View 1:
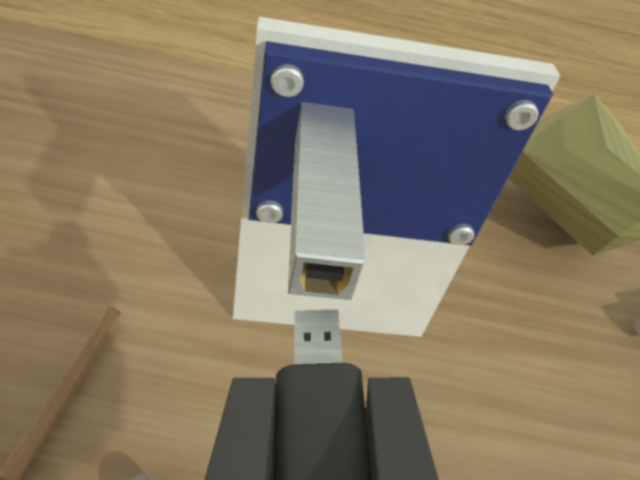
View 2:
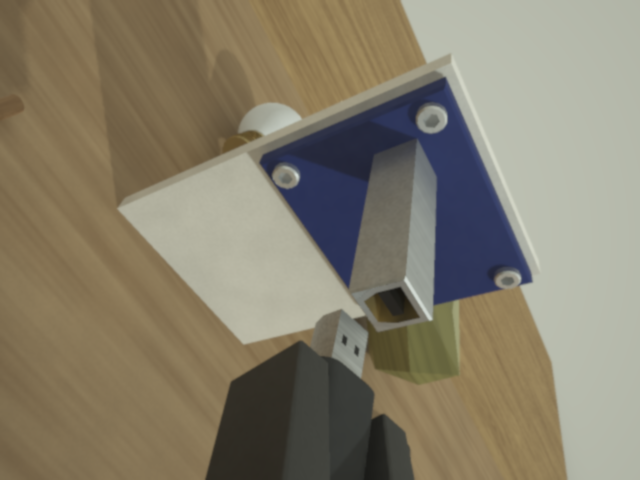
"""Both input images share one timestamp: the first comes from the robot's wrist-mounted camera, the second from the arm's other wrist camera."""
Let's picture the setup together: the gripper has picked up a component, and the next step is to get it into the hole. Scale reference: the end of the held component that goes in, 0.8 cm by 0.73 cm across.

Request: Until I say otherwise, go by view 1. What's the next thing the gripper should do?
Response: Swing the component's back end 2 degrees left and 3 degrees towards the camera, pivoting on its tip. Twist it 10 degrees clockwise, as seen from its back end. Shift the component 2 mm right and 10 mm towards the camera. Then guide it straight in.
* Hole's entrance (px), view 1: (325, 279)
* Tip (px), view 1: (316, 319)
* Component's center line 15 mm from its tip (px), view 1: (319, 396)
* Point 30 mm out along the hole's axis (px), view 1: (326, 449)
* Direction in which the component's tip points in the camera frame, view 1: [-0.04, -0.76, 0.65]
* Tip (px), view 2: (340, 325)
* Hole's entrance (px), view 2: (390, 307)
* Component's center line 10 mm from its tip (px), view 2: (330, 371)
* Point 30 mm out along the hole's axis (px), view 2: (373, 466)
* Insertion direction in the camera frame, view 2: [0.17, -0.66, 0.74]
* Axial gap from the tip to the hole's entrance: 1 mm
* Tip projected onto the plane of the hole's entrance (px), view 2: (341, 319)
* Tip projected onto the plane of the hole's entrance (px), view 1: (316, 314)
